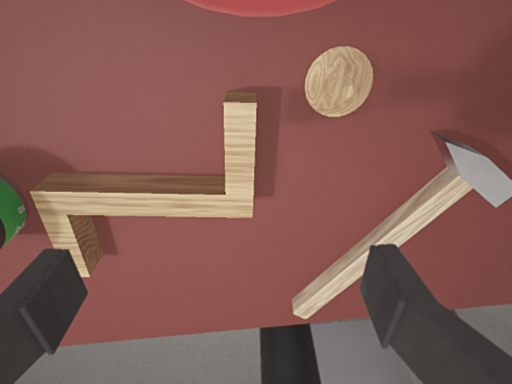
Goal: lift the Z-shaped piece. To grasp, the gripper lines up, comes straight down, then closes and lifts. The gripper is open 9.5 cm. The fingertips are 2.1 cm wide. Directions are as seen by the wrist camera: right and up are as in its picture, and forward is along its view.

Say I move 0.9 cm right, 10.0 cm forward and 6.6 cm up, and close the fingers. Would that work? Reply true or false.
true

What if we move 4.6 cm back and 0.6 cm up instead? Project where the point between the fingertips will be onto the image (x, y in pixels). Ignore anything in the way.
(194, 303)

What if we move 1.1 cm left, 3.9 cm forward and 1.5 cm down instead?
(208, 278)

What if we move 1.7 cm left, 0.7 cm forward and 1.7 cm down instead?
(177, 312)

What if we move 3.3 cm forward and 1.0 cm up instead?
(231, 227)

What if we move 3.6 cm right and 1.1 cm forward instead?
(323, 261)

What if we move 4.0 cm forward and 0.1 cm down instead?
(232, 249)

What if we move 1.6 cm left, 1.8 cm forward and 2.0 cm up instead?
(186, 206)
